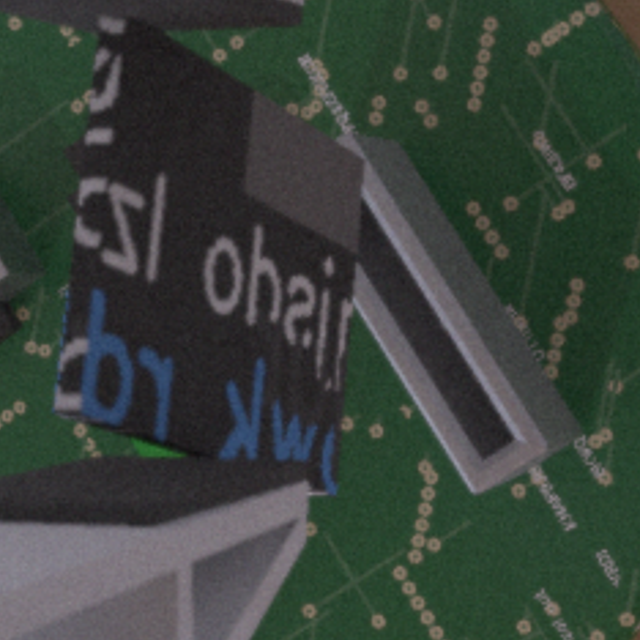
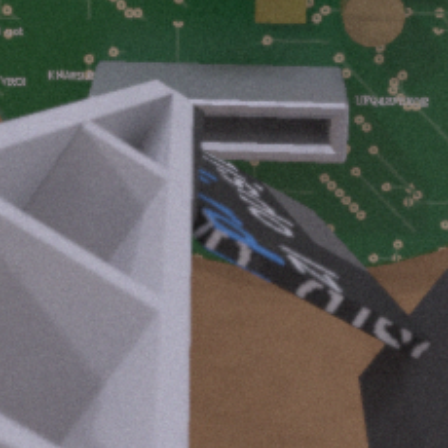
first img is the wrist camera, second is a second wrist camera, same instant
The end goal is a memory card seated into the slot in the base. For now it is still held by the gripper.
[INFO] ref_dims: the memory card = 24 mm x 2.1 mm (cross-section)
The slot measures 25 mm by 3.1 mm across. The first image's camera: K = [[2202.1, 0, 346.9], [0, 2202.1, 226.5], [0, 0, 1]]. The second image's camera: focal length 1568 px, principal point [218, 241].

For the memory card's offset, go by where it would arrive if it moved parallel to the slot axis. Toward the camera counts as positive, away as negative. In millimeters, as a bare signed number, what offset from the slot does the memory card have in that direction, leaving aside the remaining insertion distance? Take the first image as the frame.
-1.1
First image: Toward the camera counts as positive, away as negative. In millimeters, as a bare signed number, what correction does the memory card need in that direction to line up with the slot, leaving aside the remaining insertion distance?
1.1
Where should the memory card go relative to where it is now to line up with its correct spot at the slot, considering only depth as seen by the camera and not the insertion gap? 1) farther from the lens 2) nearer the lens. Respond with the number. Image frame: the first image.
2
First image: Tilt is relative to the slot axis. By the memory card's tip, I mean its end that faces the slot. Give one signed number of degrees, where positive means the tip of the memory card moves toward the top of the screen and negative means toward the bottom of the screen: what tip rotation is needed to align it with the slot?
15
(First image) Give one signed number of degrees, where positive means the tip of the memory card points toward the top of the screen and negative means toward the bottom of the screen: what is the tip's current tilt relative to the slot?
-15
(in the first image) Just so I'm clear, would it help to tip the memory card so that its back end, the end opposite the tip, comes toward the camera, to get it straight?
Yes
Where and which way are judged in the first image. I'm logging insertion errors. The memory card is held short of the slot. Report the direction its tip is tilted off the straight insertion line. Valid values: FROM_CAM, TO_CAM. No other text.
TO_CAM
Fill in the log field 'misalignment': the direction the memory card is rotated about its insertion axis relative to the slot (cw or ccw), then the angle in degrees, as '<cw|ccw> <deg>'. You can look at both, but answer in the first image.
cw 33
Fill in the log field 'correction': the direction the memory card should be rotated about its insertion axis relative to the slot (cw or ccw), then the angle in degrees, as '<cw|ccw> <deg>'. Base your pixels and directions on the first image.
ccw 33
